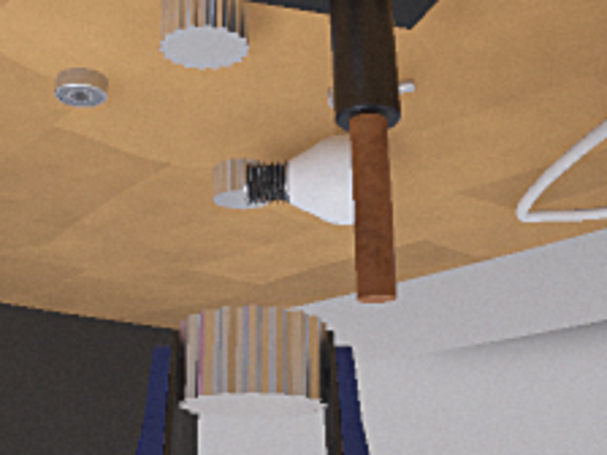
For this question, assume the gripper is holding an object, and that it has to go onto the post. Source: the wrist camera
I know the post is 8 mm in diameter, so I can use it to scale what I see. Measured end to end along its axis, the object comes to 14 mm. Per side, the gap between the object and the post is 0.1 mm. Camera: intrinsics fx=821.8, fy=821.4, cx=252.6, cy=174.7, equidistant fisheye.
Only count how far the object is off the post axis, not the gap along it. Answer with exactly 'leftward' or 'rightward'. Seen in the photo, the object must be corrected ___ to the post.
rightward
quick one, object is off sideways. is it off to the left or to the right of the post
to the left
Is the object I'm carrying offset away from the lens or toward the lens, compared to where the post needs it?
It's offset toward the lens.
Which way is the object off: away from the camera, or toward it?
toward
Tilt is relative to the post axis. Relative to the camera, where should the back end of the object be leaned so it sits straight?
Away from the camera
